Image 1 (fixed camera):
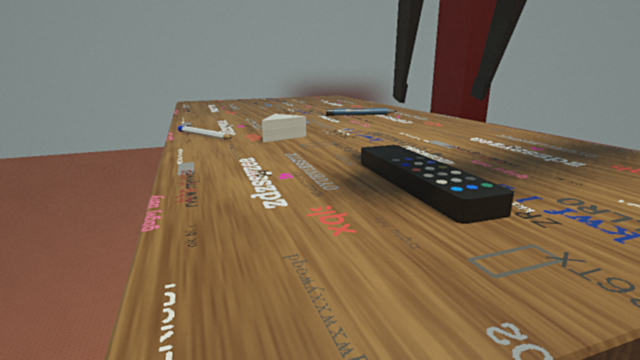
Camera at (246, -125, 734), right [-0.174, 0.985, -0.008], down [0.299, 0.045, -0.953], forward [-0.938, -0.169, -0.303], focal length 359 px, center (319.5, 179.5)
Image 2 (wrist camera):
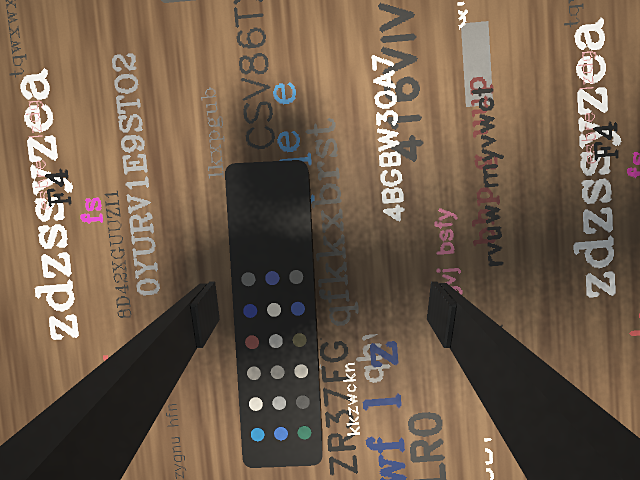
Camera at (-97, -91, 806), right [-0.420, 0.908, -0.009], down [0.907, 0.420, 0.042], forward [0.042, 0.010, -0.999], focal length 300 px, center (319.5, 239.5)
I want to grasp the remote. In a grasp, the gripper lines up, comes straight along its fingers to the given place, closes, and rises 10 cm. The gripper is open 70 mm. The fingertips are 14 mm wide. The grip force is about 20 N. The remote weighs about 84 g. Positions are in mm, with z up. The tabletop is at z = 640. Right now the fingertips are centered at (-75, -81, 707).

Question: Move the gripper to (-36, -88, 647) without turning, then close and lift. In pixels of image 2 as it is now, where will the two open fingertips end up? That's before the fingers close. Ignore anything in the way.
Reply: (215, 333) and (345, 333)

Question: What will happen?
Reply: It's held firmly, and lifts cleanly.
